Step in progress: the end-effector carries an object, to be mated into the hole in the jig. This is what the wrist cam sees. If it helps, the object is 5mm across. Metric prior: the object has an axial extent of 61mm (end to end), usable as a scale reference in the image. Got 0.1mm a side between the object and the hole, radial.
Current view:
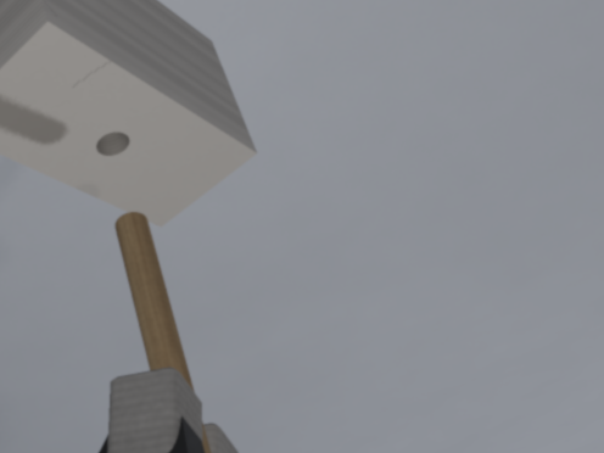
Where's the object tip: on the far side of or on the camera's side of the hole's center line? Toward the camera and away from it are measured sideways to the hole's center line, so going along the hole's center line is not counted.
Far side

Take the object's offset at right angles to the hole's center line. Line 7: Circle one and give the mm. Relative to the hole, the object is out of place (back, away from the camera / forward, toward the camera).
Back, away from the camera, 1 mm

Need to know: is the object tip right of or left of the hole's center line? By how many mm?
Left, 1 mm

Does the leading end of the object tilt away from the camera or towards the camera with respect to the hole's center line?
Away

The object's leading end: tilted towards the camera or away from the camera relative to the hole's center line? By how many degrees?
Away, 9°
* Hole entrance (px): (112, 144)
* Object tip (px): (131, 224)
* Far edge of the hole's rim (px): (116, 154)
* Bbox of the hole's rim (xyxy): [96, 132, 129, 155]
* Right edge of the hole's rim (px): (129, 138)
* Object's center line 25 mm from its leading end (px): (166, 358)
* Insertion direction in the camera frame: [-0.30, -0.87, 0.39]
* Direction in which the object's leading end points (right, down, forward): [-0.24, -0.82, 0.53]
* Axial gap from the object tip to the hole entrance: 14 mm
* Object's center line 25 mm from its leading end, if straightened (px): (178, 370)
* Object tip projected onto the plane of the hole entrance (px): (107, 150)
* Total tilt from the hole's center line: 9°
